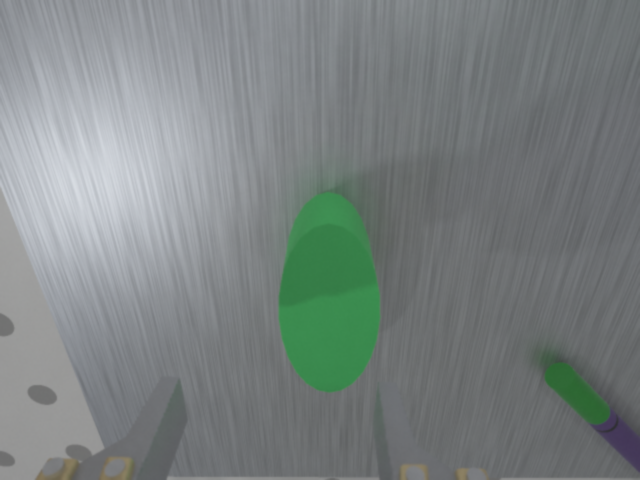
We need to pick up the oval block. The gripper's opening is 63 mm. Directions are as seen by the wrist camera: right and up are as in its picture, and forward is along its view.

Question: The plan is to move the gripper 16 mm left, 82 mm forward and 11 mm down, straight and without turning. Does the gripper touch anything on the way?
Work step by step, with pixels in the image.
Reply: Path of the gripper's tip: [279, 401] to [265, 359]
Height above the table: 81 mm to 13 mm
After 58 mm, a finger hits the oval block at [346, 386].
Answer: Yes
